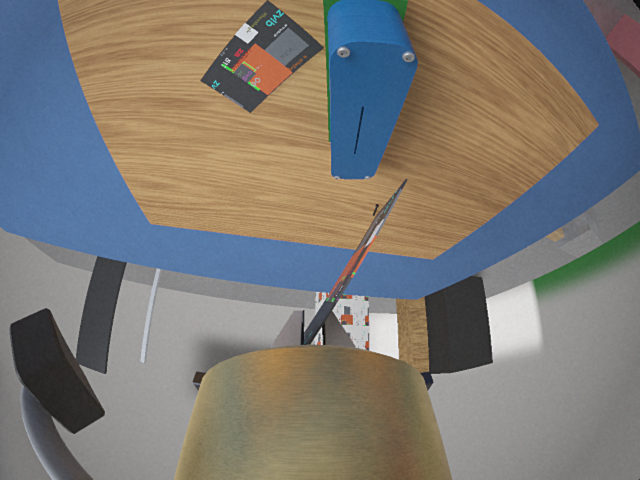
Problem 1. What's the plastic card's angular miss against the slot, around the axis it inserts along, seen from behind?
4 degrees clockwise

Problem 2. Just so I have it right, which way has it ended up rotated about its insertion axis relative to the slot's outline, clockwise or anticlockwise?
Clockwise

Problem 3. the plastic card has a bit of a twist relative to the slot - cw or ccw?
cw

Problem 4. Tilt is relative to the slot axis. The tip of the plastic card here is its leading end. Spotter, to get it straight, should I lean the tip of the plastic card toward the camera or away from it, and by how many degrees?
Toward the camera, 14°

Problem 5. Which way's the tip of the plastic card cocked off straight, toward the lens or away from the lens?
Away

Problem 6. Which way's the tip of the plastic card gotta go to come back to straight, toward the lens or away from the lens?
Toward

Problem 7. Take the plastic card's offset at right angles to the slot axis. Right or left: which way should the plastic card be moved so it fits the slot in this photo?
left

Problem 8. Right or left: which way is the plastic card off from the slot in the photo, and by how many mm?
Right, 14.9 mm

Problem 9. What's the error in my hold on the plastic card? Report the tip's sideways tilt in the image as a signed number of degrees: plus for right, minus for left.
29°

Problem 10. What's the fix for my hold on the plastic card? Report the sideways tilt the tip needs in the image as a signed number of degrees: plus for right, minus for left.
-29°
